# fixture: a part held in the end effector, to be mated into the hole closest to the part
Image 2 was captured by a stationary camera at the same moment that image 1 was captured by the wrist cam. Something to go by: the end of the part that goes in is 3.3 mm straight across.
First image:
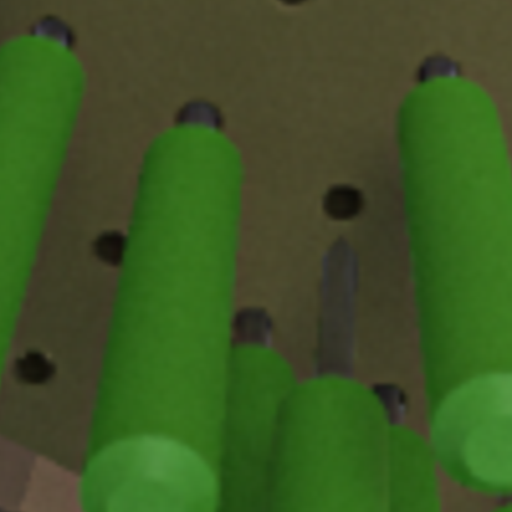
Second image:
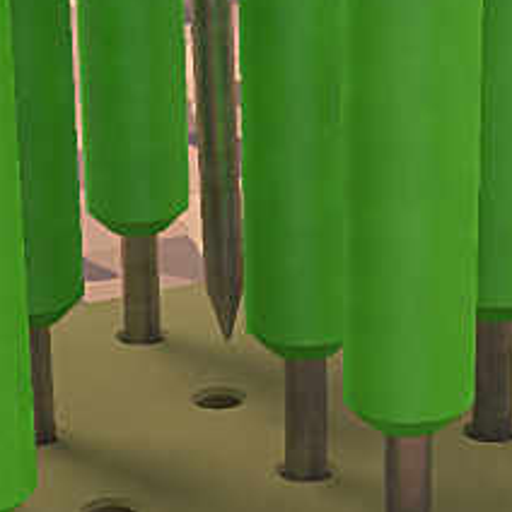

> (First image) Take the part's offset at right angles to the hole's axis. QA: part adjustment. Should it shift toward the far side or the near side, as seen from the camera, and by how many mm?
Near side, 1.0 mm
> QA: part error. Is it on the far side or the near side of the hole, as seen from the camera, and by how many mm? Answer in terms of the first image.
Far side, 1.0 mm
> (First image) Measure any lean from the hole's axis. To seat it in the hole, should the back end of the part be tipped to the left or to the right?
right
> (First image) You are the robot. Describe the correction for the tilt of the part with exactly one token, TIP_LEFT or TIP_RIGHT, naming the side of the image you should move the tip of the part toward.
TIP_LEFT
